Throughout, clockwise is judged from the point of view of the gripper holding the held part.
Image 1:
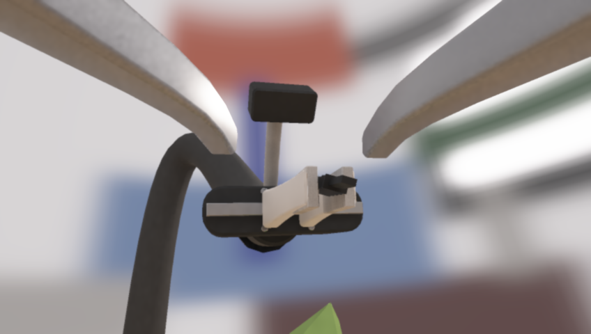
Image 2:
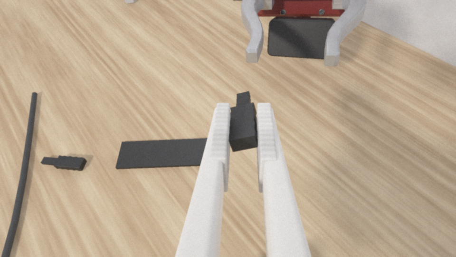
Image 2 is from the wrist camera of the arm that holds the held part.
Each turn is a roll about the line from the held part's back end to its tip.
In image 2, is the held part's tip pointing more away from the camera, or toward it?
away
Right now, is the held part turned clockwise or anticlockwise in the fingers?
anticlockwise
